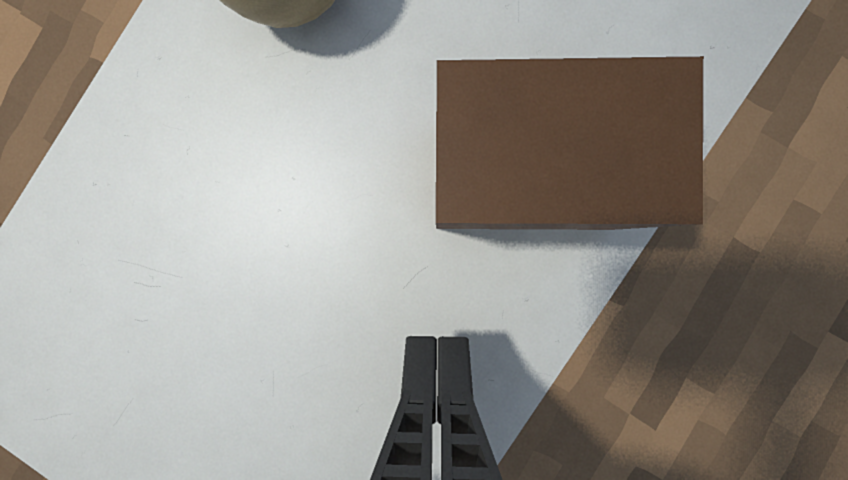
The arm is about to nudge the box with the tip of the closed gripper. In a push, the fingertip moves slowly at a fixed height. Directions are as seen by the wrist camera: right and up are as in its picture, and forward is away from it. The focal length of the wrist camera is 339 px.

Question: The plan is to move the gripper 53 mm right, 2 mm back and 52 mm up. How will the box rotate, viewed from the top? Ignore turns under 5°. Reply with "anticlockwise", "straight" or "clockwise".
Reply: anticlockwise

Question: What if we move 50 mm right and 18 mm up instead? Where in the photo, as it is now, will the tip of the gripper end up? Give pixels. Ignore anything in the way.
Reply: (587, 293)

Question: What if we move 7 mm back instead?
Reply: (437, 355)
